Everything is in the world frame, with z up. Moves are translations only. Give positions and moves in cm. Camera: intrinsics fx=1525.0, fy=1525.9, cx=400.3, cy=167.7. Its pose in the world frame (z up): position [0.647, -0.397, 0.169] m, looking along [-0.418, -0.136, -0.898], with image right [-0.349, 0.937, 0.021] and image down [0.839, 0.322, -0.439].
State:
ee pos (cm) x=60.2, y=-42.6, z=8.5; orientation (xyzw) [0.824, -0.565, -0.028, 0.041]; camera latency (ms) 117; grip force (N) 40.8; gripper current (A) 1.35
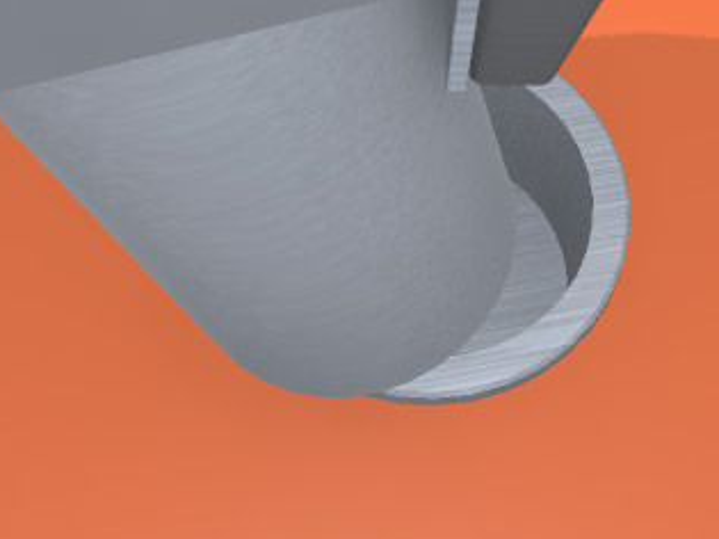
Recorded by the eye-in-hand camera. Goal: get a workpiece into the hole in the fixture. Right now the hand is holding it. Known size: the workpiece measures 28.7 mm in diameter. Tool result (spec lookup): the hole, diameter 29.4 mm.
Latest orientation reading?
[0.824, -0.565, -0.028, 0.041]
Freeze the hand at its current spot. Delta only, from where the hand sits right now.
x=0.0, y=0.0, z=0.0
